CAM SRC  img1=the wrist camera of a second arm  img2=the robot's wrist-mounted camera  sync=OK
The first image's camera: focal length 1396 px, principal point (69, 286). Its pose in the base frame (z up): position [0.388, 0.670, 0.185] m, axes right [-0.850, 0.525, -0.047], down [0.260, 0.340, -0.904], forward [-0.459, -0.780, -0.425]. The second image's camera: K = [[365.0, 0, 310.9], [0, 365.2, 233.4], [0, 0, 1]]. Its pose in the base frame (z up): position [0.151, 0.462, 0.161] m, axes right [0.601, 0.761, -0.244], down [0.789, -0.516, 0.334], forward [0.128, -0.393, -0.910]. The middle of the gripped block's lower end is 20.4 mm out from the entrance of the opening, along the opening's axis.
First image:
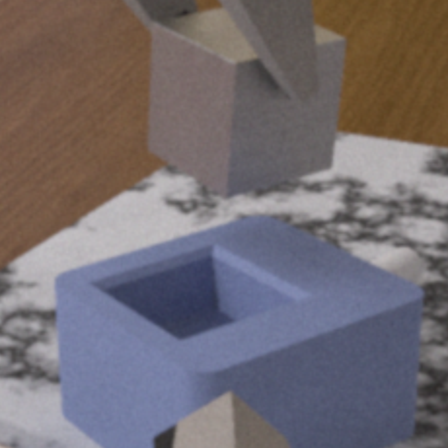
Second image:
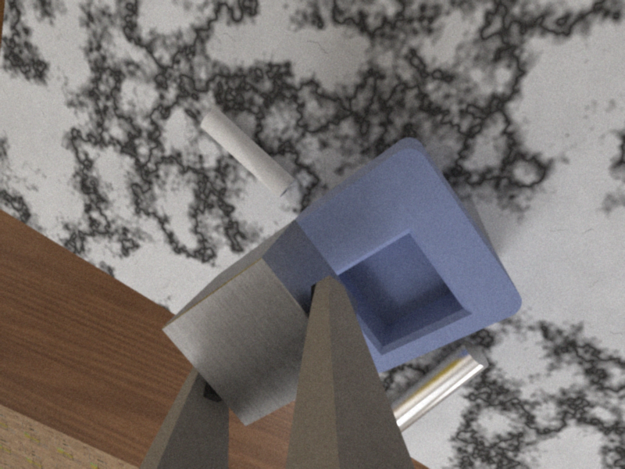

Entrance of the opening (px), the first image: (198, 289)
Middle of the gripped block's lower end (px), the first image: (238, 159)
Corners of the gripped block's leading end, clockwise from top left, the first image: (147, 150), (249, 124), (332, 169), (226, 199)
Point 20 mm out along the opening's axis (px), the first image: (197, 213)
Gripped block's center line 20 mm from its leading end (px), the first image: (244, 87)
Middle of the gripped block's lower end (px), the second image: (286, 287)
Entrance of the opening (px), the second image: (395, 296)
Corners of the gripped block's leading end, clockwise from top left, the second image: (218, 274), (294, 218), (358, 302), (279, 349)
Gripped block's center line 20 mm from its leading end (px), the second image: (269, 317)
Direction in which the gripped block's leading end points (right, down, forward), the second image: [0.17, -0.28, 0.94]
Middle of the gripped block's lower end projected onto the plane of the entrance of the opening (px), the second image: (302, 262)
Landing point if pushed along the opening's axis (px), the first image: (238, 232)
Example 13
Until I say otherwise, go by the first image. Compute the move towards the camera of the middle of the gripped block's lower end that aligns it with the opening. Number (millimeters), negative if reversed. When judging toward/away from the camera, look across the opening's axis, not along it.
+35.2
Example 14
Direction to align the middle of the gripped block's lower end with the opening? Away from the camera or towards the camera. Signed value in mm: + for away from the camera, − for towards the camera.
-35.2
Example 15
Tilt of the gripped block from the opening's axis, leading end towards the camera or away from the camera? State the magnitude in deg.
4° away
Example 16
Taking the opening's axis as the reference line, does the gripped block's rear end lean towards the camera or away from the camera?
Towards
